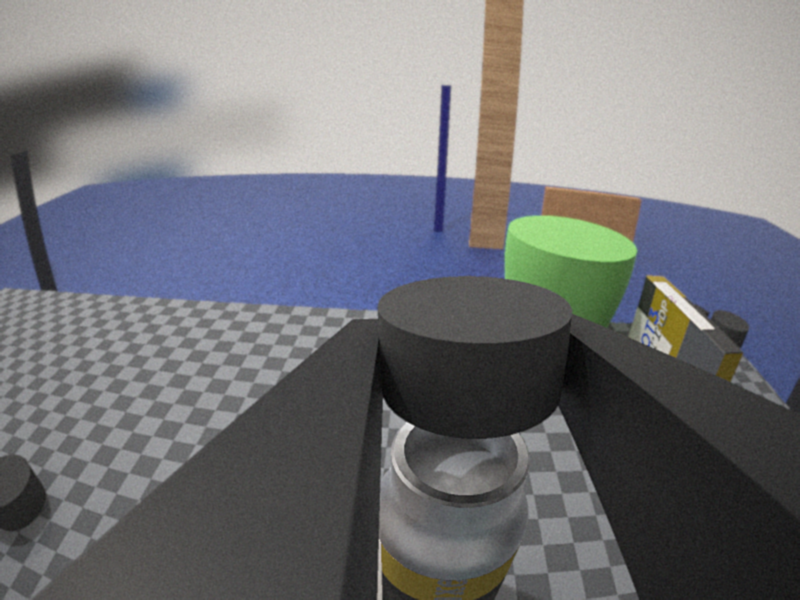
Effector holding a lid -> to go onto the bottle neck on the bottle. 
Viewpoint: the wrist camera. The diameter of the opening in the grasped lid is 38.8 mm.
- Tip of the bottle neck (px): (461, 449)
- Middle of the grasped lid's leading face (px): (471, 386)
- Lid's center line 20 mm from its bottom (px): (475, 305)
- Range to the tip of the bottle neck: 11.8 cm
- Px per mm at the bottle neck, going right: 3.8
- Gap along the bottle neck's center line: 22 mm
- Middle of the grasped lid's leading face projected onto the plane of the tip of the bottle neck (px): (461, 449)
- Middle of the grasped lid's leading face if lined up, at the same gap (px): (471, 386)
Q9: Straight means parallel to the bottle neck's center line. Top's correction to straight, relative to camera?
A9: 8° toward the camera.
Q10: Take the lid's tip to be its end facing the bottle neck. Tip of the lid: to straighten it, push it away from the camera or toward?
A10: Away
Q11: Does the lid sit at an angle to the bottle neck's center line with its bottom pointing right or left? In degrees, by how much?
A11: Right, 5°
